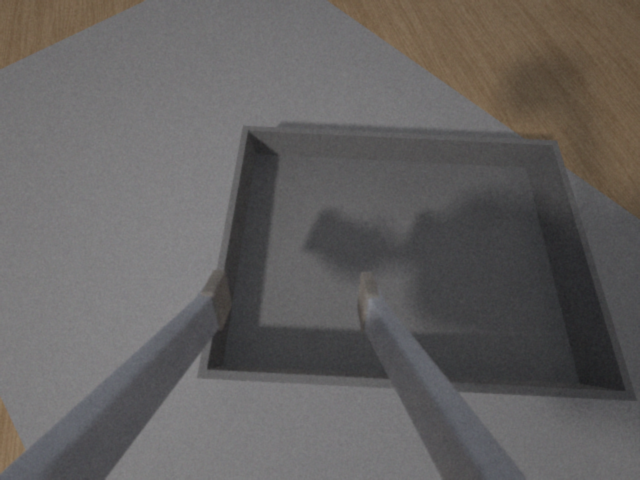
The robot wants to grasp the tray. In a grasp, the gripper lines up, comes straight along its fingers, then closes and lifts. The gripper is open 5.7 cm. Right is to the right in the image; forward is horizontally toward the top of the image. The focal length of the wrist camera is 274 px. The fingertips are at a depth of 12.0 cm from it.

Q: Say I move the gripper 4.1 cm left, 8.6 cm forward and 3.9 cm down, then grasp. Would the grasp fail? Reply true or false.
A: false

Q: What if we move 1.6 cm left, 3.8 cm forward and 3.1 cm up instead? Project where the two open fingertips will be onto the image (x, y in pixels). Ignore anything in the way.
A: (172, 173) and (323, 175)

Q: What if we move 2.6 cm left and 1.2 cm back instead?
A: (164, 316) and (299, 317)
